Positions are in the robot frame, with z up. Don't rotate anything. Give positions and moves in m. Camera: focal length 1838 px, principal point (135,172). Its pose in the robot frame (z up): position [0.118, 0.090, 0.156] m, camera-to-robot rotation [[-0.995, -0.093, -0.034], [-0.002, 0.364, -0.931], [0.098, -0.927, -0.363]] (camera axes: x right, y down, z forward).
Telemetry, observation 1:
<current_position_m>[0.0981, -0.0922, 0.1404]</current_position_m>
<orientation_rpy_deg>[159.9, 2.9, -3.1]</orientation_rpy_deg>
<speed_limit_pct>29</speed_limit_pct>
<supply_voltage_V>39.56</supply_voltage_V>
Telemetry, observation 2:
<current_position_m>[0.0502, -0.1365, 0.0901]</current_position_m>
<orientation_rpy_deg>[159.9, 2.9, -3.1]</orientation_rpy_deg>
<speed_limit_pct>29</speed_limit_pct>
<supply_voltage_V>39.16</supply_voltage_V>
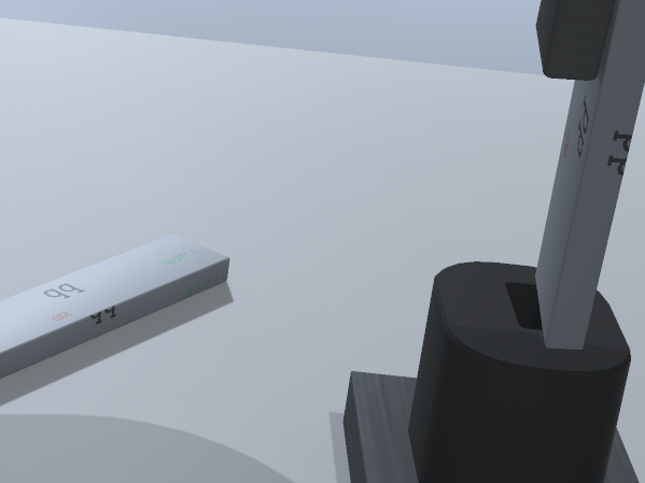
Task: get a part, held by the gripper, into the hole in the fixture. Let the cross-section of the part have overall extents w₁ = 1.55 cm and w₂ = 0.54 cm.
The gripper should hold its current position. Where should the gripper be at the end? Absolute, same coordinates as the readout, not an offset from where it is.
[0.0502, -0.1365, 0.0901]

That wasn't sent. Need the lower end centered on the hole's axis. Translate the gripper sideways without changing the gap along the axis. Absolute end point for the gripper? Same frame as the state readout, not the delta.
[0.0482, -0.1567, 0.0901]
